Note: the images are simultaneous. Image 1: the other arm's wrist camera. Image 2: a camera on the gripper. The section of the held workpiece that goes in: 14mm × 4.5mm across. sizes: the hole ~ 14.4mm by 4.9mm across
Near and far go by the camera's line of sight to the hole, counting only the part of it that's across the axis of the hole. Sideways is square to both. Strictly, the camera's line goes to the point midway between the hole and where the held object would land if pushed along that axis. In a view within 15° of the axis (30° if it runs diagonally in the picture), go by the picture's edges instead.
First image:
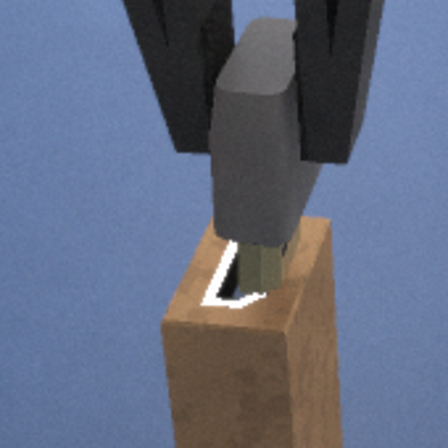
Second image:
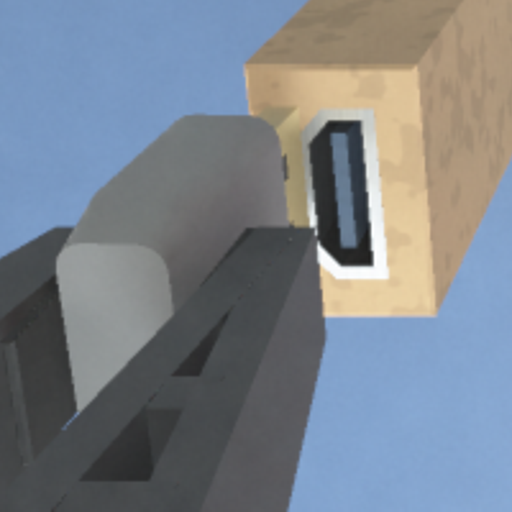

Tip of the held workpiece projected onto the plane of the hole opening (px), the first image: (274, 284)
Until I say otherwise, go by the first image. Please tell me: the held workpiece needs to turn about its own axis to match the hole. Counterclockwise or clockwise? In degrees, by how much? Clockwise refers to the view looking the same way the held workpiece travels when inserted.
0 degrees
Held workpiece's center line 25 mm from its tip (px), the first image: (267, 77)
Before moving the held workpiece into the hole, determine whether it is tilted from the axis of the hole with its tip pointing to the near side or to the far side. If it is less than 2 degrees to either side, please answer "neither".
neither
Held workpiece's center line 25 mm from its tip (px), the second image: (144, 336)
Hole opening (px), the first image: (248, 266)
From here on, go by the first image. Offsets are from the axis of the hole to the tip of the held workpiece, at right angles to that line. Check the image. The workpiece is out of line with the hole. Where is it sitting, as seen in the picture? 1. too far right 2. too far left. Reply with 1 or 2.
1
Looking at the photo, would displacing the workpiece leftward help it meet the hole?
Yes
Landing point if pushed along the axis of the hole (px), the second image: (293, 163)
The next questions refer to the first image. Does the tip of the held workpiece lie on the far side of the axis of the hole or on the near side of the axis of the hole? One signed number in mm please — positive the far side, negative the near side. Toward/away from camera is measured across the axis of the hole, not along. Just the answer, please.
-4.1
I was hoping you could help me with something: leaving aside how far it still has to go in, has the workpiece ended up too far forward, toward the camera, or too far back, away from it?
forward
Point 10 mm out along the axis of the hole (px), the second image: (303, 249)
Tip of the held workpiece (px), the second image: (281, 179)
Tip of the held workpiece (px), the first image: (272, 262)
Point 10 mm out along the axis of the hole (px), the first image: (242, 198)
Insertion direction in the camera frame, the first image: [0.05, 0.83, 0.56]
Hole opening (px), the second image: (341, 194)
